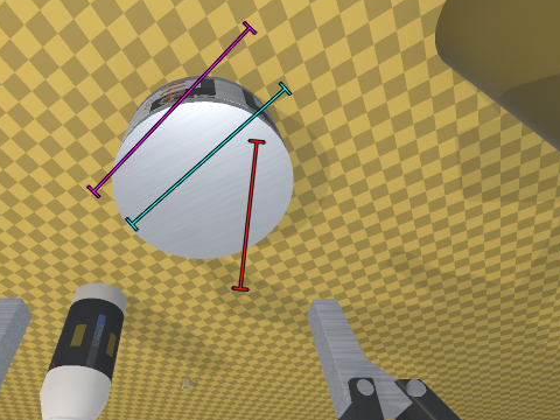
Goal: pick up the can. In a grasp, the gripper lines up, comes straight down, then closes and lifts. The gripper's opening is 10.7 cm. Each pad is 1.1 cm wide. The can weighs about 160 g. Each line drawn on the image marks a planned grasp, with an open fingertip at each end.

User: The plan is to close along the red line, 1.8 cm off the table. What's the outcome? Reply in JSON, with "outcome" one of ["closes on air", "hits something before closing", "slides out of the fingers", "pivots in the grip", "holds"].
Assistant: {"outcome": "hits something before closing"}
